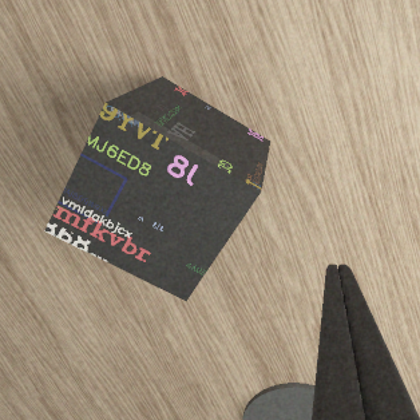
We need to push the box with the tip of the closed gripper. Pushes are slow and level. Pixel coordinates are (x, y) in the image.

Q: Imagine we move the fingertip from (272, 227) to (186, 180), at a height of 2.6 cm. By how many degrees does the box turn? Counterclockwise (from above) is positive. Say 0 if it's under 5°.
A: 0
